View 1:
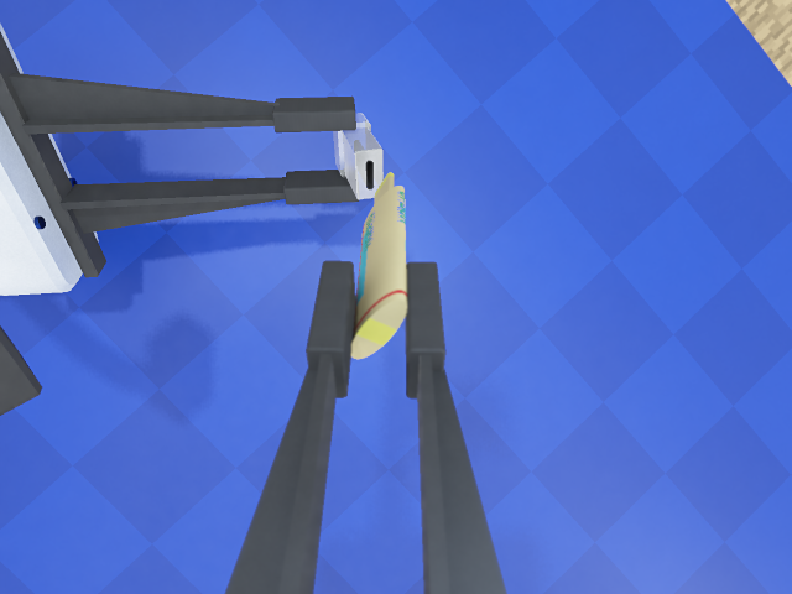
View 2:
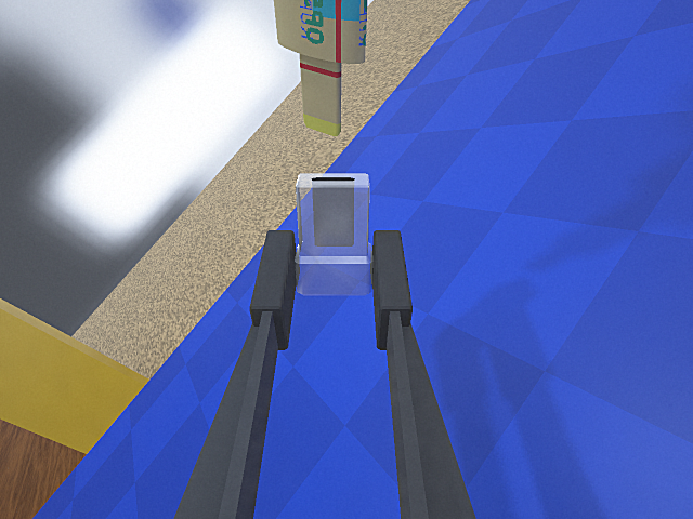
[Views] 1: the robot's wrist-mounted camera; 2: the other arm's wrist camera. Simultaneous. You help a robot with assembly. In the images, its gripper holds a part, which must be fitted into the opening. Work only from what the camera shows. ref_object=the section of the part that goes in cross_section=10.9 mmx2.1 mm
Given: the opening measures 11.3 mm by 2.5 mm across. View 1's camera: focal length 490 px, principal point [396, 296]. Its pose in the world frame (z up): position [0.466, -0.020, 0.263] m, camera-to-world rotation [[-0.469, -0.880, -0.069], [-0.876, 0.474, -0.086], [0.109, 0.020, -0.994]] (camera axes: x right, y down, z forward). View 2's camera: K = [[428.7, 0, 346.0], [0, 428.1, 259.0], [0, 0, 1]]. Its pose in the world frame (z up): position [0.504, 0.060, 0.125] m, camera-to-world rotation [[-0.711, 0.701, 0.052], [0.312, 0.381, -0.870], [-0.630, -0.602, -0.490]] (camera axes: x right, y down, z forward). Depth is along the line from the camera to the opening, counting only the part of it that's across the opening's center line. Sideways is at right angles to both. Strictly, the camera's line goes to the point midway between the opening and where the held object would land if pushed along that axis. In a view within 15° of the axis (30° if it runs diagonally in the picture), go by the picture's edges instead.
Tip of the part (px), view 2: [322, 130]
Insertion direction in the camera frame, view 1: [-0.30, -0.62, 0.73]
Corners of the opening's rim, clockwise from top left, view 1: [366, 161], [372, 160], [373, 188], [367, 189]
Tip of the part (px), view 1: [384, 183]

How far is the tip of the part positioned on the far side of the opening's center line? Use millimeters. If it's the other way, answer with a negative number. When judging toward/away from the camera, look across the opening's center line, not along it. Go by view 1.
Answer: -1
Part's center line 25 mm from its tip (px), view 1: [382, 223]

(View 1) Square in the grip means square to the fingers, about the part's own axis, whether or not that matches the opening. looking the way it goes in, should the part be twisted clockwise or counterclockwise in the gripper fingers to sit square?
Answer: counterclockwise

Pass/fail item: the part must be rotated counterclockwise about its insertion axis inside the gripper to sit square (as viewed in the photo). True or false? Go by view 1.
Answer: True

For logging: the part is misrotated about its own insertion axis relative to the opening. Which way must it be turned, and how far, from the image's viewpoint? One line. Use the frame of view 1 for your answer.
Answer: counterclockwise 31 degrees

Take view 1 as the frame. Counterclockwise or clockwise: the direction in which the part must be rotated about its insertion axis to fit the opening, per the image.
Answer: counterclockwise
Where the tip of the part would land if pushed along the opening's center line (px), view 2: [323, 177]
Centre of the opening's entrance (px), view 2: [333, 179]

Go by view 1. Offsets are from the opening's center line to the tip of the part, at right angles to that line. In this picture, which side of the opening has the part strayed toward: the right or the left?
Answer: It has strayed toward the right.
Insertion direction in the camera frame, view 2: [0.00, 0.87, 0.49]

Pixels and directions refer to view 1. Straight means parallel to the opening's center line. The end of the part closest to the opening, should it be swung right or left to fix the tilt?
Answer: It should be swung left.

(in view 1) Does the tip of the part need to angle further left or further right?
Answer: Further left
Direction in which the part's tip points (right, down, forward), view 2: [-0.01, 0.68, 0.73]
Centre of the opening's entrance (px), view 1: [369, 175]
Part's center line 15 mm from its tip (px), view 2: [320, 71]
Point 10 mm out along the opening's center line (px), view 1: [377, 188]
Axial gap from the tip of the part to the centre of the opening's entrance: 12 mm
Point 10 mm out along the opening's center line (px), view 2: [332, 141]
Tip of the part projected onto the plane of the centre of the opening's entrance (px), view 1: [374, 168]
